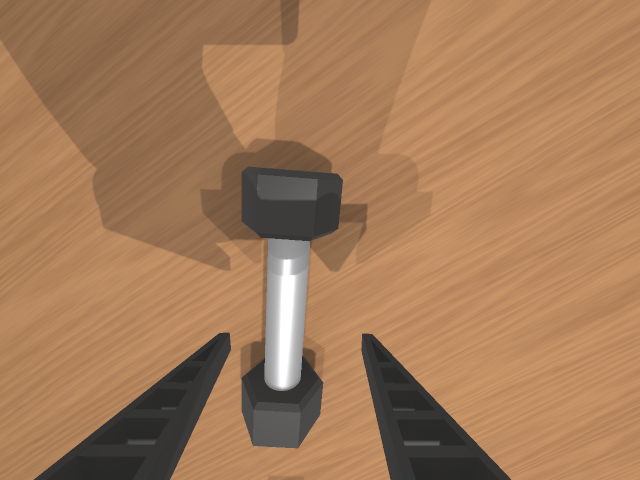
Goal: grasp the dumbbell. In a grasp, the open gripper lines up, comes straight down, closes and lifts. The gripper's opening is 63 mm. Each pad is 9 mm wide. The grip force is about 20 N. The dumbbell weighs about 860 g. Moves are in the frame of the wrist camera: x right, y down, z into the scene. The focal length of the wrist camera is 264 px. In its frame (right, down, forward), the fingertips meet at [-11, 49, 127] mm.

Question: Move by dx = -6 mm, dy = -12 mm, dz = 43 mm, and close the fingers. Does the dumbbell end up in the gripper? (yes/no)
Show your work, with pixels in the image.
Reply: Open fingertips: [242, 296] and [341, 297]
Their height above the table: 16 mm
Way in: clear.
The fingers overlap it by 19 mm from their tips.
Width at the pads: 24 mm
Once gripped, the pads press on it head-on.
Weight: about 860 g
Center of mass: [286, 309], 4 mm horizontally from the middle of where it's gripped
The pads can hold that.
Answer: yes

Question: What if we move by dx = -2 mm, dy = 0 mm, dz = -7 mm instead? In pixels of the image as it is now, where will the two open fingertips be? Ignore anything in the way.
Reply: [220, 346] and [359, 347]

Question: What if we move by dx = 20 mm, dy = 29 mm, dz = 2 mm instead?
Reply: [273, 398] and [402, 399]

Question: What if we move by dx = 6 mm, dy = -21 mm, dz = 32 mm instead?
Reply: [258, 286] and [363, 286]
